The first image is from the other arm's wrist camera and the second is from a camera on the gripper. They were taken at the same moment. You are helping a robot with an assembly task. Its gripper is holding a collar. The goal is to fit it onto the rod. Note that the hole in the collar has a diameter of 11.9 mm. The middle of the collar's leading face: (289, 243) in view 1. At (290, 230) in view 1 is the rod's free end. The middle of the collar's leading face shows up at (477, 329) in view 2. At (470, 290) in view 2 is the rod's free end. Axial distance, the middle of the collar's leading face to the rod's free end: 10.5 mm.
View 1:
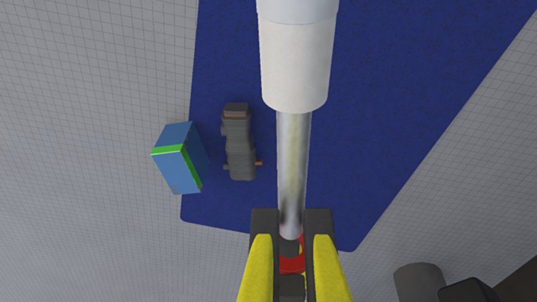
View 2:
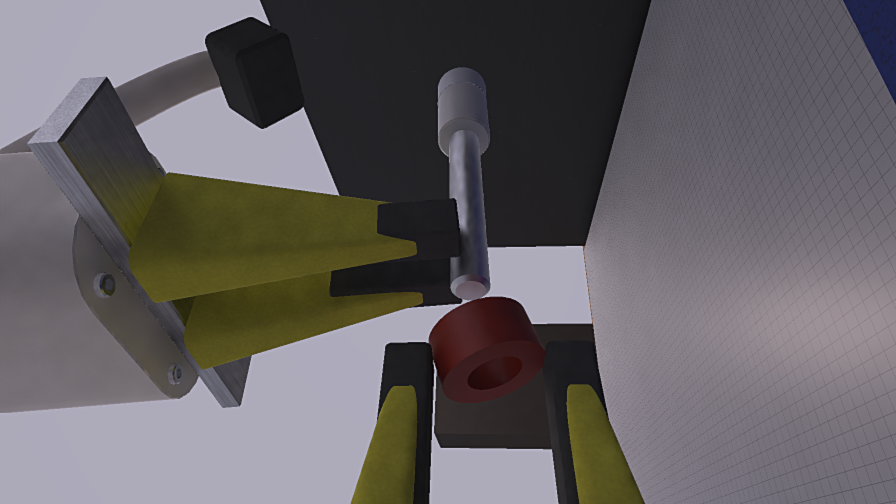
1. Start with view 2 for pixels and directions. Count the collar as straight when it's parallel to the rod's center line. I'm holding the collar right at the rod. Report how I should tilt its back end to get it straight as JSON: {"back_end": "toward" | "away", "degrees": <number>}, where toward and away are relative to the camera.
{"back_end": "toward", "degrees": 2}
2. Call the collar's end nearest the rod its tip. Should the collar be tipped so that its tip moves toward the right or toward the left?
Its tip should move toward the right.
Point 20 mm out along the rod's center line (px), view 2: (474, 366)
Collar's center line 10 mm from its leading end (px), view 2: (492, 367)
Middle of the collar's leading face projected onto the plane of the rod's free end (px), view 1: (289, 228)
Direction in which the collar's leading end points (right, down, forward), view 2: [-0.28, -0.70, 0.65]
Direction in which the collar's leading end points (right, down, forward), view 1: [-0.02, -0.52, -0.86]
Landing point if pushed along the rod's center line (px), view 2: (475, 291)
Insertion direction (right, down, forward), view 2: [-0.01, -0.73, 0.69]
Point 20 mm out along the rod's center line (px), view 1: (289, 257)
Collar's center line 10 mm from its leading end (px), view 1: (288, 249)
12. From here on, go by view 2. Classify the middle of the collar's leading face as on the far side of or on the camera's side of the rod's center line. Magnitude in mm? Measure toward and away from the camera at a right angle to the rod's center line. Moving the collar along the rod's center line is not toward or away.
0.4 mm to the far side
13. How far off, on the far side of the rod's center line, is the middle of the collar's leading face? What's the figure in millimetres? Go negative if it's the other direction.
0.4
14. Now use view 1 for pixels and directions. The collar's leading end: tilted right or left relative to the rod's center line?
Right
